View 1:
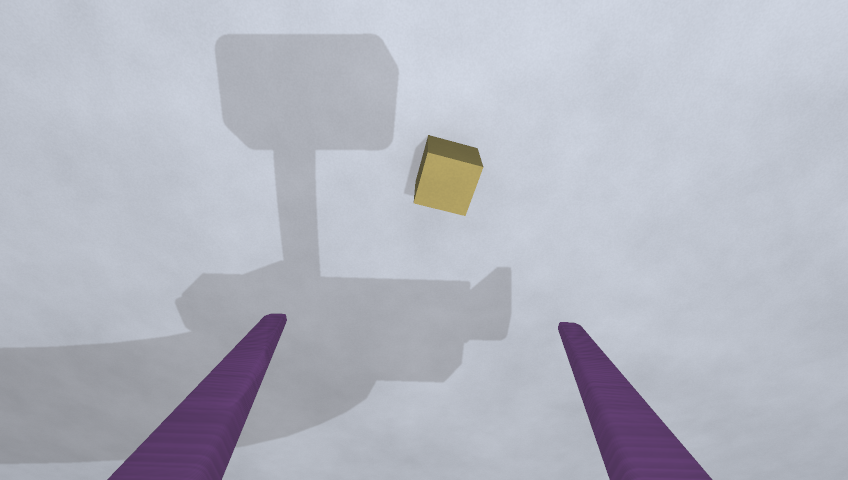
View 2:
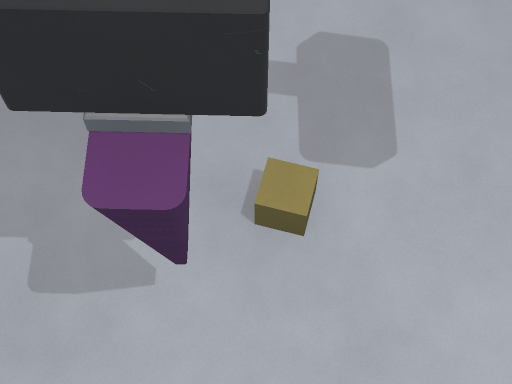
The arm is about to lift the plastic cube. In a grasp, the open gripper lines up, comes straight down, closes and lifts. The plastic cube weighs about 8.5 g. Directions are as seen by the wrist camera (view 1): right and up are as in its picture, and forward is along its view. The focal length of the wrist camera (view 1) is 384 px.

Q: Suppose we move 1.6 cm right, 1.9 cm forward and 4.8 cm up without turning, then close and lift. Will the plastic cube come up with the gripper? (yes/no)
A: yes

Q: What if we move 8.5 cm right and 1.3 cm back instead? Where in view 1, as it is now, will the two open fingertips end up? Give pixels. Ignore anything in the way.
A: (541, 325) and (842, 334)

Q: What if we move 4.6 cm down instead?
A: (286, 448) and (558, 456)

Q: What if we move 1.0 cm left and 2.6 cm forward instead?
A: (284, 304) and (512, 311)

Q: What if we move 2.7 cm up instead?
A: (286, 239) and (558, 247)

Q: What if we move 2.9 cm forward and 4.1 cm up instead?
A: (311, 206) and (534, 212)
